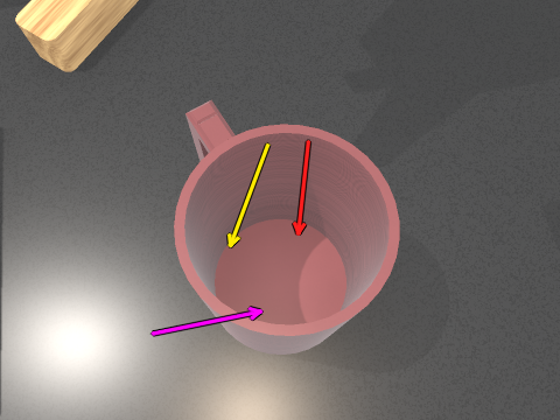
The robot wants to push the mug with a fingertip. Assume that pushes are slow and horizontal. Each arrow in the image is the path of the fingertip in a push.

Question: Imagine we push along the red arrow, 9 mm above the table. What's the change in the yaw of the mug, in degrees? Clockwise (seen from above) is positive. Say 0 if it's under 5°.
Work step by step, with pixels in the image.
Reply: The push goes from (308, 141) to (298, 233).
In the image, it goes mostly down.
The center of mass is at (275, 252). Projected to the push's height, it's at (274, 268).
The push's line passes right of the center of mass.
Pushing down, right of the center of mass, turns it clockwise.
Answer: 6
